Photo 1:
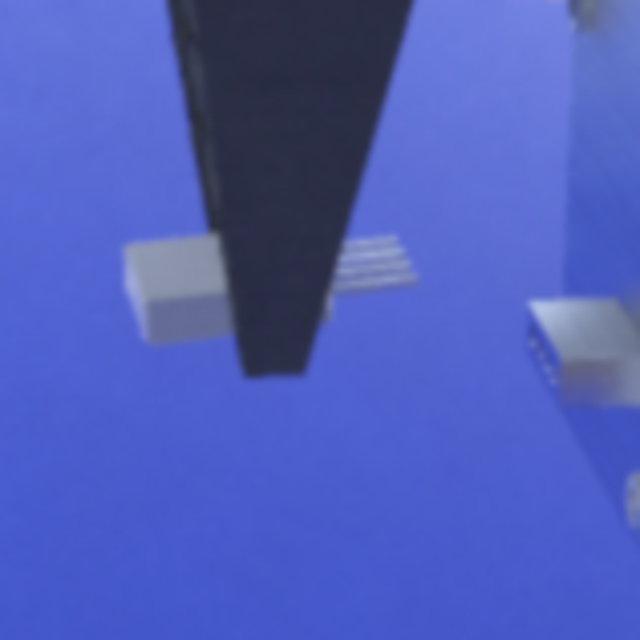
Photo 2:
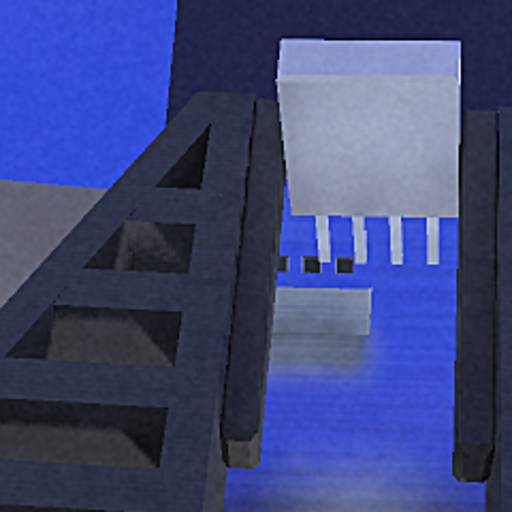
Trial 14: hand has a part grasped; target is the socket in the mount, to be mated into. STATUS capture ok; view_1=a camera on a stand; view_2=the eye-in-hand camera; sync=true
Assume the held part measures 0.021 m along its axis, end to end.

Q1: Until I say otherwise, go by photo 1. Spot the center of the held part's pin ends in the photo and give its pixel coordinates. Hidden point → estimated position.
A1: (406, 261)

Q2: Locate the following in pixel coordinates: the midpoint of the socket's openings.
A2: (543, 354)

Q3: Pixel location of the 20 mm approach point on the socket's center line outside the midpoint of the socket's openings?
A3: (278, 365)

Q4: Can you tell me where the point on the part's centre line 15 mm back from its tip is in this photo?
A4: (210, 285)

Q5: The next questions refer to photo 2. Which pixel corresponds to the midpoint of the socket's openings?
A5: (295, 264)

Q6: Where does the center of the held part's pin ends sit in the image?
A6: (379, 259)

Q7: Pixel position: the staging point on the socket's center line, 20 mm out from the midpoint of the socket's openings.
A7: (291, 104)

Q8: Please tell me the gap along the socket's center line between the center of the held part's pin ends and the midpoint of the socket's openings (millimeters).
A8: 9.5

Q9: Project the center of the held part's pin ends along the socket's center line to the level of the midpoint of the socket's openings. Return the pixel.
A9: (375, 327)

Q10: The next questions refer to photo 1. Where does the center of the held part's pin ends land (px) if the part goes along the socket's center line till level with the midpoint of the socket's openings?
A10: (529, 257)

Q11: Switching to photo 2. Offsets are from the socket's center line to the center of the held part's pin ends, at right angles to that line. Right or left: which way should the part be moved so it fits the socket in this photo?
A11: left

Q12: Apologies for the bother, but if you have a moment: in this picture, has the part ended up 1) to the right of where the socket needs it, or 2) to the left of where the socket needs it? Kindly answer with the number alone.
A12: 1

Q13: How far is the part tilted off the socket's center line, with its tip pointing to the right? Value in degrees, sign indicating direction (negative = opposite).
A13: 3

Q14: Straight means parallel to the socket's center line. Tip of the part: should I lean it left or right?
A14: Left.

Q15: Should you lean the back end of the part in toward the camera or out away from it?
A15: toward

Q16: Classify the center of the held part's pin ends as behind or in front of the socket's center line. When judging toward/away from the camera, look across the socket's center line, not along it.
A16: in front

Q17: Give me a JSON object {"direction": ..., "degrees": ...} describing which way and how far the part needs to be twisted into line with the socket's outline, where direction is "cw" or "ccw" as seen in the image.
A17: {"direction": "ccw", "degrees": 2}

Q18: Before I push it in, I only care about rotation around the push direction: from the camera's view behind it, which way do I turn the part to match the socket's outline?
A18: Counterclockwise

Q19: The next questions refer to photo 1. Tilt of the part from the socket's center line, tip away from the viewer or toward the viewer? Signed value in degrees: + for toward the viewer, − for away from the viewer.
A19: -2

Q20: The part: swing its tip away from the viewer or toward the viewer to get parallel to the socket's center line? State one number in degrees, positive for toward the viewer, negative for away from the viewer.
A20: 2
